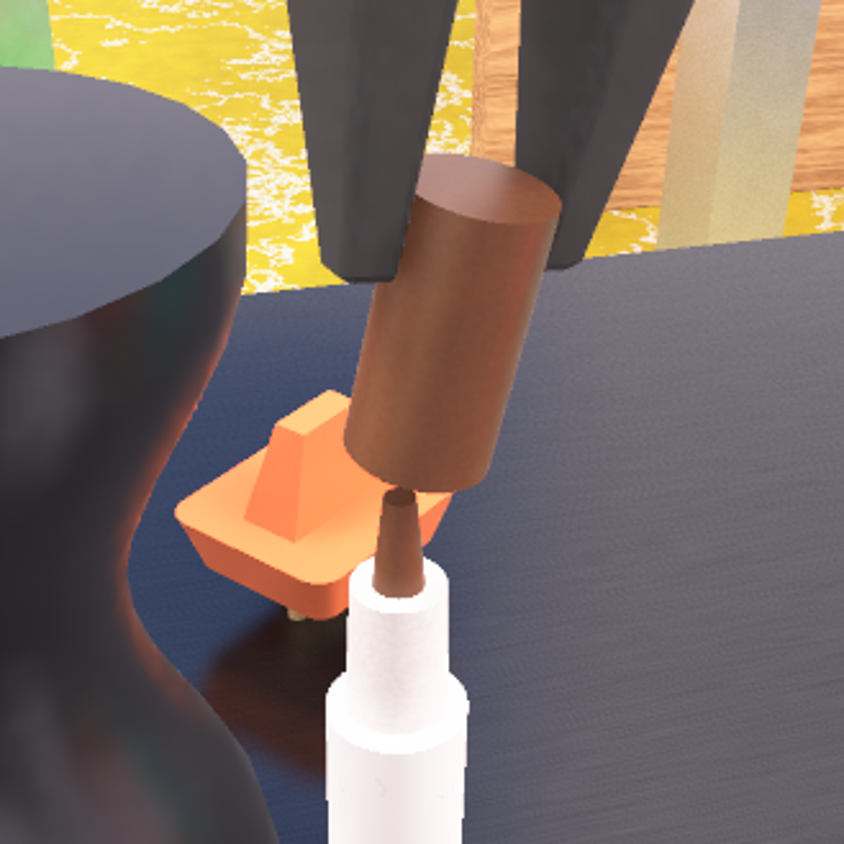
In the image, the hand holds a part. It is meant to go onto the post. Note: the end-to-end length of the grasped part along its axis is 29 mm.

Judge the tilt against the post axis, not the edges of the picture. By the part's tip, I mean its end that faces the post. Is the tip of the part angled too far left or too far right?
Too far left
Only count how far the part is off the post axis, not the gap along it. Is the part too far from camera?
Yes
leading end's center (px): (415, 452)
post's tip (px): (399, 497)
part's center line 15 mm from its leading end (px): (447, 323)
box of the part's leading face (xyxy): [342, 412, 488, 495]
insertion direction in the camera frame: [-0.02, 0.83, 0.55]
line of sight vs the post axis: 55°
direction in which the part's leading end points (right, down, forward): [-0.21, 0.82, 0.53]
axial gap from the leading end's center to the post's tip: 4.0 mm
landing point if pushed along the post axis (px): (415, 484)
